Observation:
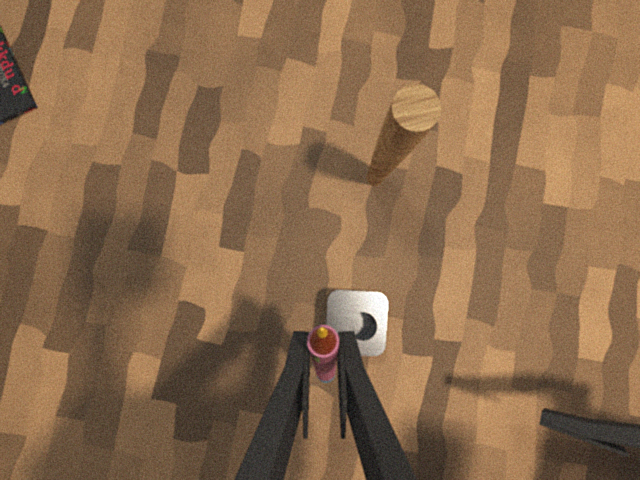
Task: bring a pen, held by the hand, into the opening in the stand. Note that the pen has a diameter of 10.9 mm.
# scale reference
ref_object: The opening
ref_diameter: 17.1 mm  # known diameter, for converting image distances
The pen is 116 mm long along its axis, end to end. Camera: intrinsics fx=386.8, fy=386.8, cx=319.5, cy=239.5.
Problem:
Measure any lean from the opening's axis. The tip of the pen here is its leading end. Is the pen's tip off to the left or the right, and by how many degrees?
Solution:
The right, 2°

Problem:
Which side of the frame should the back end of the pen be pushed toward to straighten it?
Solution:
Right

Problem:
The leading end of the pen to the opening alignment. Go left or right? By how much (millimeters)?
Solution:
Right, 22.8 mm

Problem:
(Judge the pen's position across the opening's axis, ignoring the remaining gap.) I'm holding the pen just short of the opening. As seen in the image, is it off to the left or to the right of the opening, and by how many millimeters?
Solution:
To the left, 22.8 mm

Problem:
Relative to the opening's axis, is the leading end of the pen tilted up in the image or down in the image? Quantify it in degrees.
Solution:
Down, 19°

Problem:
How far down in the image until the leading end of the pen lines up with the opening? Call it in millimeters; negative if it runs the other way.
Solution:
-24.9

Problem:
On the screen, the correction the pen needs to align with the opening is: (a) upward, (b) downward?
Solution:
(a) upward

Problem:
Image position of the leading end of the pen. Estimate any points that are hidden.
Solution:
(325, 372)

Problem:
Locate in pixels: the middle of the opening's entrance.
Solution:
(363, 326)

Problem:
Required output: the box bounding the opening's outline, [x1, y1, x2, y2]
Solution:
[349, 312, 377, 340]

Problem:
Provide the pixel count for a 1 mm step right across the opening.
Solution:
1.7

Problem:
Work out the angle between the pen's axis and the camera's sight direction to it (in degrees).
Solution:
6°

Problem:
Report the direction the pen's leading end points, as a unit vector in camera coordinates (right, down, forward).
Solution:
[0.02, 0.42, 0.91]

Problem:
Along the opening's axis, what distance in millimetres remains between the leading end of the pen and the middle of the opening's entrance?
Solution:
Can't tell exactly when looking along the axis: probably 0 to 21 mm. A side view would settle it.

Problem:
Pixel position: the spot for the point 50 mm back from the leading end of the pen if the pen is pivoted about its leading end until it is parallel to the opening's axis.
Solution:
(328, 400)

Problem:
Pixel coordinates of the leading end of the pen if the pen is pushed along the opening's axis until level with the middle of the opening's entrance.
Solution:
(325, 369)
